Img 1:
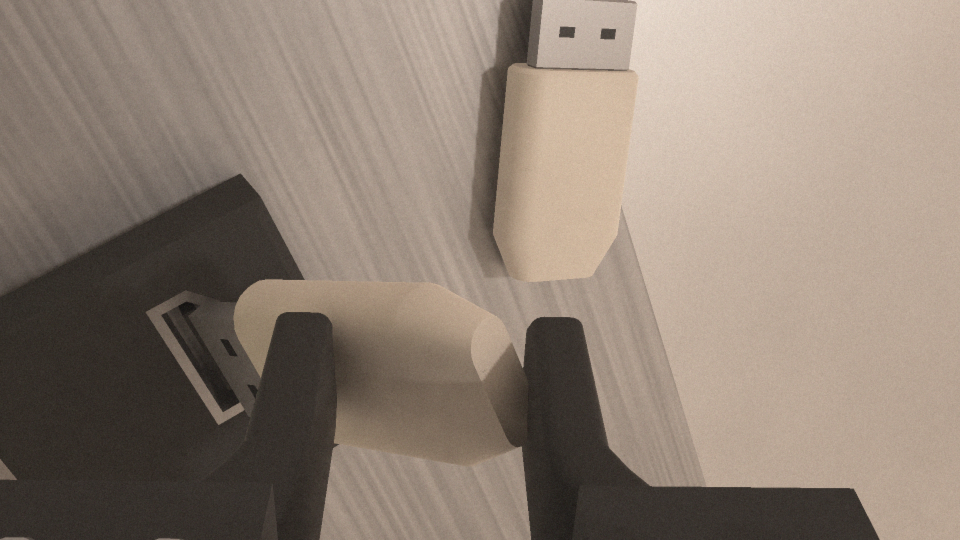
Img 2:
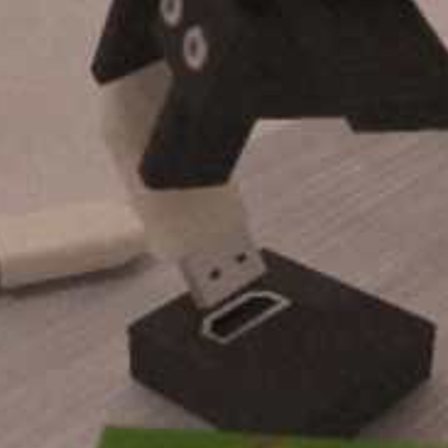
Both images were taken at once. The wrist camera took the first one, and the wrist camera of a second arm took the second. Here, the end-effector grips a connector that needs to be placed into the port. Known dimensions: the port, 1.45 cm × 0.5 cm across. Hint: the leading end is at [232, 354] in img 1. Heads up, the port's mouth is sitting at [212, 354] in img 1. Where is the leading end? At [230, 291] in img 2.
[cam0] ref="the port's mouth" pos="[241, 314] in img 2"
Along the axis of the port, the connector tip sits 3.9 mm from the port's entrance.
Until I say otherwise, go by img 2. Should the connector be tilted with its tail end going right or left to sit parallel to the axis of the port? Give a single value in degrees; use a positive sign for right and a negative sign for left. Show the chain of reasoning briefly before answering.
Leading end at [230, 291]
30 mm back along its center line: [153, 120]
If it were straight, that would be at [229, 121]
The difference has a component of 78.8 px left
At about 6.54 px/mm, that's 78.8 / 6.54 = 12.0 mm
Its tail end leans asin(12.0 / 30) = 24° that way, so its leading end points right
Answer: 24
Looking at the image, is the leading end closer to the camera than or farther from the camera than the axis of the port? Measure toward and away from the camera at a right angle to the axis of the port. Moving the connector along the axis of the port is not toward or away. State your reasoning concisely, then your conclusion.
Img 2: leading end at [230, 291], port at [241, 314]
Img 1: leading end at [232, 354], port at [212, 354]
Let g be the gap along the axis, d the offset away from img 2's camera, and s the offset to the right in img 2
s ≈ -1.9 mm
In img 2 it looks 3.7 mm out along the axis: 0.84 g + 0.55 d = 3.7
In img 1 it looks 1.8 mm across the axis (right is positive): 0.75 d - 0.67 s = 1.8
Solving: g = 3.9 mm, d = 0.7 mm
Answer: Farther
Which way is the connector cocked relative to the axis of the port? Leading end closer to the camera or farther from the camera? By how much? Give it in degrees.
Closer, 20 degrees
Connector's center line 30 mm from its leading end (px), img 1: [436, 375]
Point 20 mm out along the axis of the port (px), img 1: [250, 437]
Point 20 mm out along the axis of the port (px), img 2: [241, 206]
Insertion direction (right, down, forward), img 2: [-0.01, 0.82, 0.57]
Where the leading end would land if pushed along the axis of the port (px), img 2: [230, 312]
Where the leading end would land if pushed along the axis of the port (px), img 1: [225, 340]
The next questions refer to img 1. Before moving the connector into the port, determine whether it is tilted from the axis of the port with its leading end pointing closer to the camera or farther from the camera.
Farther
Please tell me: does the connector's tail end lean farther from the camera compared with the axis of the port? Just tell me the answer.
No
